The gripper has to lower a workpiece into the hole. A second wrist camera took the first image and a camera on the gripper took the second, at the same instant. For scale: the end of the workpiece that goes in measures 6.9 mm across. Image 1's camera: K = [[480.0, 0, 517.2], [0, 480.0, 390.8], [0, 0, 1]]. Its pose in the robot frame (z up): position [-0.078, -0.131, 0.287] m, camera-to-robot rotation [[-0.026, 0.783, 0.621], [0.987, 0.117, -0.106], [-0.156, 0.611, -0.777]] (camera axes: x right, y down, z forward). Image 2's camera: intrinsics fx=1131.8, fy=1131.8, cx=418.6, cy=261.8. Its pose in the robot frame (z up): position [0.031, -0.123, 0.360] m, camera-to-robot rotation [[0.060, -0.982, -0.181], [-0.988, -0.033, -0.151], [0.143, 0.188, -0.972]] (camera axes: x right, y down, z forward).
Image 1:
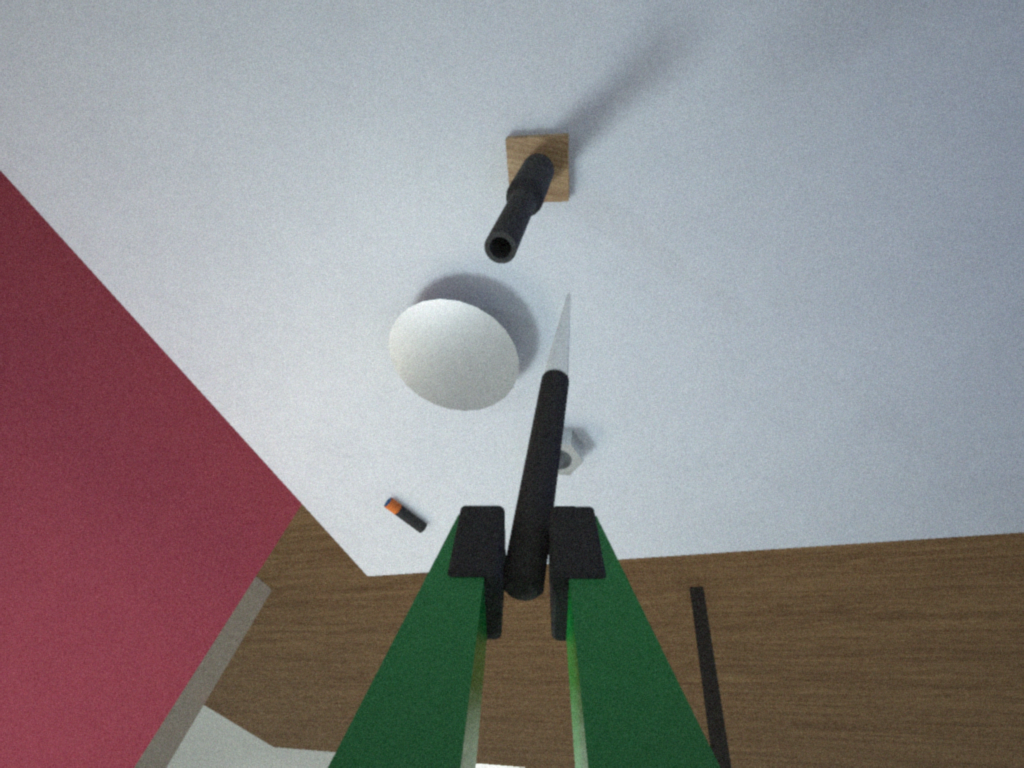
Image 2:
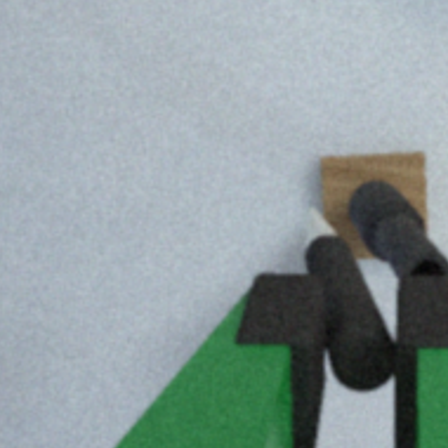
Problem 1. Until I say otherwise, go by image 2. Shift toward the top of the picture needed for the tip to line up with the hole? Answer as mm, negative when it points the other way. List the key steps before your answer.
Tip at [312, 211], hole at [428, 277]
Gap along the axis ≈ 3.1 mm
Pushed straight in, it lands at [311, 209]
Its miss has a component of 71.2 px toward the top of the picture
Scale that way ≈ 4.82 px/mm
Offset = 71.2 / 4.82 = 14.8 mm
Answer: -14.8
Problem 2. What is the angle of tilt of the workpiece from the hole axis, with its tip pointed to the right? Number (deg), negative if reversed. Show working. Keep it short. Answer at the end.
Tip at [312, 211]
50 mm back along its center line: [328, 257]
If it were straight, that would be at [328, 257]
The difference has a component of 0.0 px to the right
At about 6.41 px/mm, that's 0.0 / 6.41 = 0.0 mm
Its rear end leans asin(0.0 / 50) = 0° that way
Answer: 0
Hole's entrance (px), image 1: [500, 247]
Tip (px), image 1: [569, 294]
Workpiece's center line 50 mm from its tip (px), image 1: [555, 381]
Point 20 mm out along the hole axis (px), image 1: [488, 272]
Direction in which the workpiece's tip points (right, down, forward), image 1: [0.16, -0.61, 0.78]
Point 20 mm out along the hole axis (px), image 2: [443, 298]
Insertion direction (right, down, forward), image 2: [-0.14, -0.19, 0.97]
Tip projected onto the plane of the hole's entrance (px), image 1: [569, 290]
